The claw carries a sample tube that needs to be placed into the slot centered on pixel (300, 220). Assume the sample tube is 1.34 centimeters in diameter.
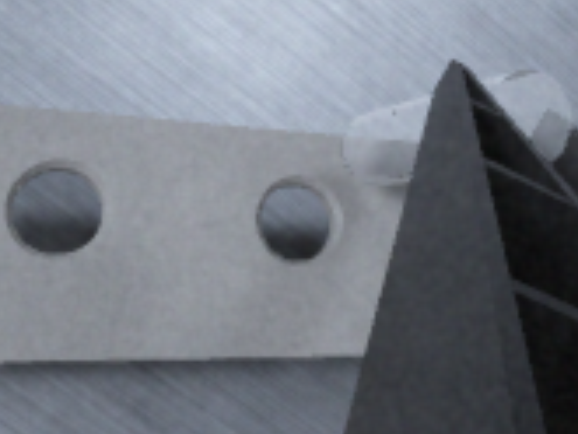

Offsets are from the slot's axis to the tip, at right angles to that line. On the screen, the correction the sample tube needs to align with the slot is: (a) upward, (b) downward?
(b) downward

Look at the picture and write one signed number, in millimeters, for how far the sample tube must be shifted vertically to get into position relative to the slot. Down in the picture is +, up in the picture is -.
+12.1 mm

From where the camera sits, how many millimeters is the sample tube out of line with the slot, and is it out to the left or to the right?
9.5 mm, to the right

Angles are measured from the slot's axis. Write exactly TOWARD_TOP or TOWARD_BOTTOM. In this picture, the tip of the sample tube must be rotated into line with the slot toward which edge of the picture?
TOWARD_BOTTOM

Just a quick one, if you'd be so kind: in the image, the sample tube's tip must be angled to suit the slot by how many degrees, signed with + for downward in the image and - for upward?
+10.4°
